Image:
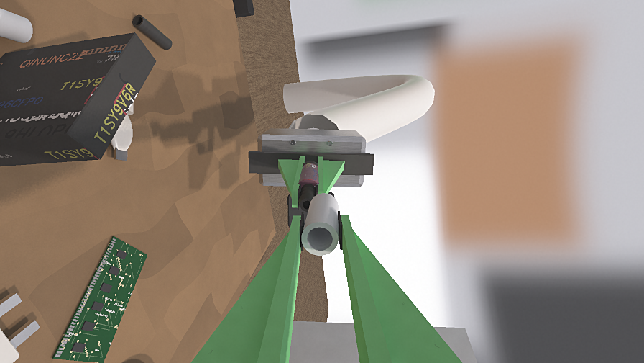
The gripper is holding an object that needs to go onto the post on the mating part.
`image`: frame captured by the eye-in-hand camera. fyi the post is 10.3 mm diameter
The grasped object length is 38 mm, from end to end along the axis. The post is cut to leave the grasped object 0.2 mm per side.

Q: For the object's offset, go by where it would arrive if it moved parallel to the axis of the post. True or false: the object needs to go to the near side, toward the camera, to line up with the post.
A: False
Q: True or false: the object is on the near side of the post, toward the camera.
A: True
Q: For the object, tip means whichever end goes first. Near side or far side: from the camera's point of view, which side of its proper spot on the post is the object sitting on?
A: Near side
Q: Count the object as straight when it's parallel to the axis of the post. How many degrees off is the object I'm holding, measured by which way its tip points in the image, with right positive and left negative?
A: 4°
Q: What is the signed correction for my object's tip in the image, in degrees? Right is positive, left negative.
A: -4°
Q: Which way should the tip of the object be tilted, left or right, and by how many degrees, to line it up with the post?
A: Left, 4 degrees
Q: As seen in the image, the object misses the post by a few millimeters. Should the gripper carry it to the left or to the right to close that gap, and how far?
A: To the left, 9.4 mm
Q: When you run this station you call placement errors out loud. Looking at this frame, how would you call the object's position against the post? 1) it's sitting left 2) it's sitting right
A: 2
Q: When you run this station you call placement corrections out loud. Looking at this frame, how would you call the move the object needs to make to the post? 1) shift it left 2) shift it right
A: 1
